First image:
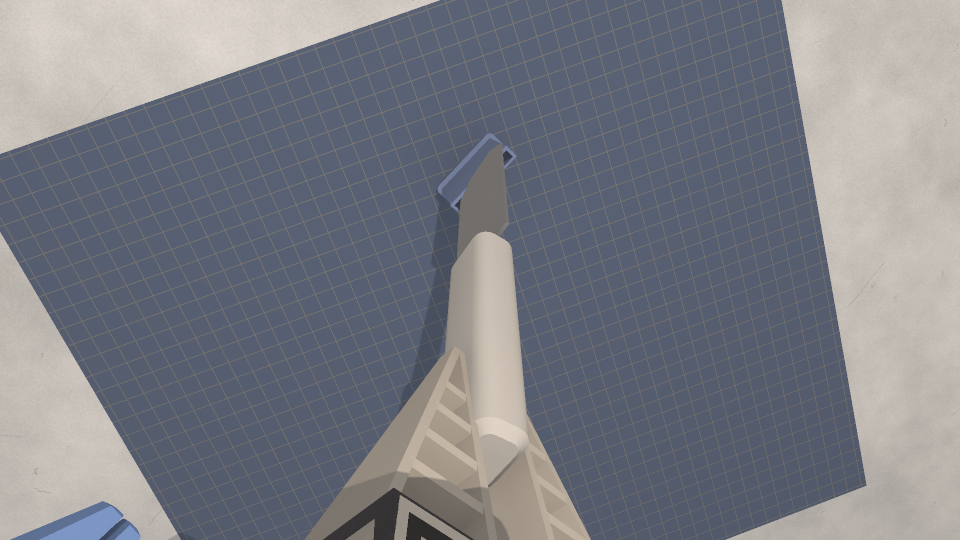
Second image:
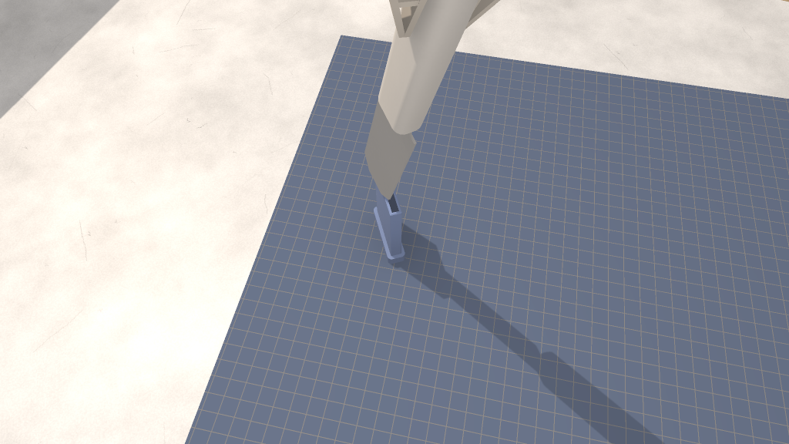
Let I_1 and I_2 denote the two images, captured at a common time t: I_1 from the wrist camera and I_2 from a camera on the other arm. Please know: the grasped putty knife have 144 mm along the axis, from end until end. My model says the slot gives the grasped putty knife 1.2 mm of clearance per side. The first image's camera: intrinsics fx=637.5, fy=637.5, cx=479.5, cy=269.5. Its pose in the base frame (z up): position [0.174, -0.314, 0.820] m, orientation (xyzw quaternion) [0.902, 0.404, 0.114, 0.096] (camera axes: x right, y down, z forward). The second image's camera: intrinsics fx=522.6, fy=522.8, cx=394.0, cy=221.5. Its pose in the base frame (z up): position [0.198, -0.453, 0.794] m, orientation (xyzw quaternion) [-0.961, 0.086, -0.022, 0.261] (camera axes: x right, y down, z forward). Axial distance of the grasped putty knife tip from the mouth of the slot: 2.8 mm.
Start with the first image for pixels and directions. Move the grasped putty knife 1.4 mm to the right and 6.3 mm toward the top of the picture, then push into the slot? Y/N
No. That move goes the wrong way. Swing the grasped putty knife's back end 7° to the right and 15° toward the top of the picture, pivoting on its tip. Twist it 12° clockwise, as seen from its back end. Move the grasped putty knife 1.4 mm to the right and 6.3 mm toward the bottom of the picture. Then push it straight in.

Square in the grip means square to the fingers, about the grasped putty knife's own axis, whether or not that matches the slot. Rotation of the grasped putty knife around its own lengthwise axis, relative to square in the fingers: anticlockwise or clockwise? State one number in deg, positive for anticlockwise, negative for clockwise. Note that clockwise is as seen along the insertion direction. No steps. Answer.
+12
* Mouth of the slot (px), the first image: x=483, y=181
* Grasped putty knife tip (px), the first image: x=480, y=165
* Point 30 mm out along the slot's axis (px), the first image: x=495, y=193
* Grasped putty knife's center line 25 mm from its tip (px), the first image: x=480, y=192
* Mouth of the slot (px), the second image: x=387, y=187
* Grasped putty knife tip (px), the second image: x=375, y=181
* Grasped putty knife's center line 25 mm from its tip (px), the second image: x=382, y=161
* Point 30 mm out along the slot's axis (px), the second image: x=386, y=149
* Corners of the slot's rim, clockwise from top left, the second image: x=377, y=165, x=383, y=164, x=399, y=211, x=392, y=212
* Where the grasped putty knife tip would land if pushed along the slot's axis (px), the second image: x=375, y=184
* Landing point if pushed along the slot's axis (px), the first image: x=479, y=164

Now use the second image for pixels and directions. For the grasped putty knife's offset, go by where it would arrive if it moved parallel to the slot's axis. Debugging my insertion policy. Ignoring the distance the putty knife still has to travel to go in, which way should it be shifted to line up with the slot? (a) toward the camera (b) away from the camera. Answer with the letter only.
a
